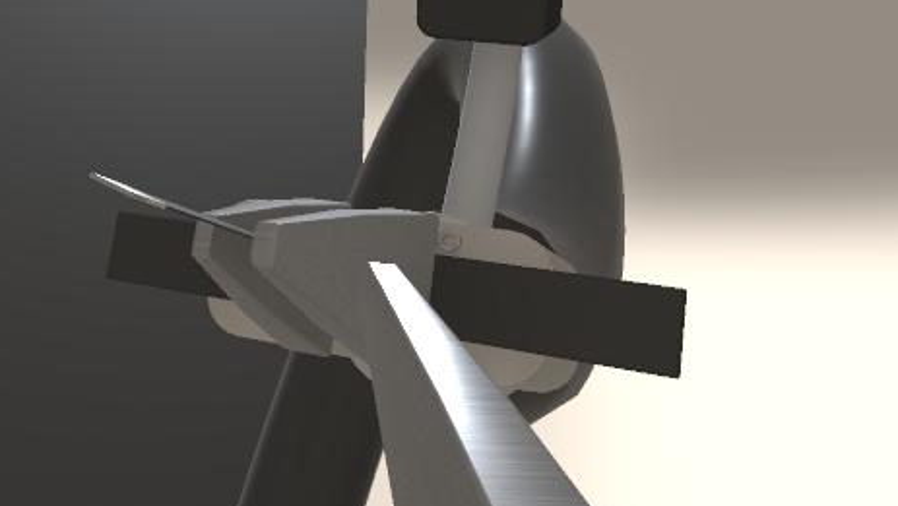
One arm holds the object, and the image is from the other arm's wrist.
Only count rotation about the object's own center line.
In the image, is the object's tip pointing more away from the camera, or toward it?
toward

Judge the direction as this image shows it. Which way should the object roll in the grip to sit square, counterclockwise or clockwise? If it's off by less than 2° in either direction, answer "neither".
counterclockwise
